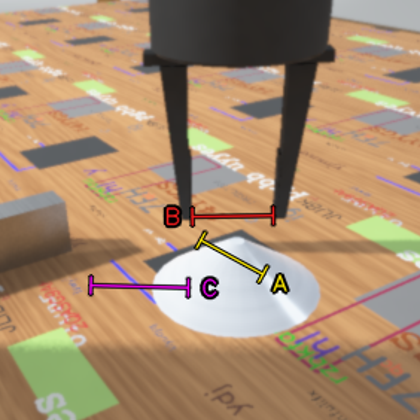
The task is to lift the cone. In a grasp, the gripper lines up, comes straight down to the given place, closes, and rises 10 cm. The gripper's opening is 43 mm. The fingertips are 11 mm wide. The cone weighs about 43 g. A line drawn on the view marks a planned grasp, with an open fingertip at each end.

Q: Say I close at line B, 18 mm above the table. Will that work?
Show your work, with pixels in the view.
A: Open fingertips: (192, 216) and (273, 215)
Way in: clear.
Between the pads: nothing. They close 14 mm short of it.
Answer: No.
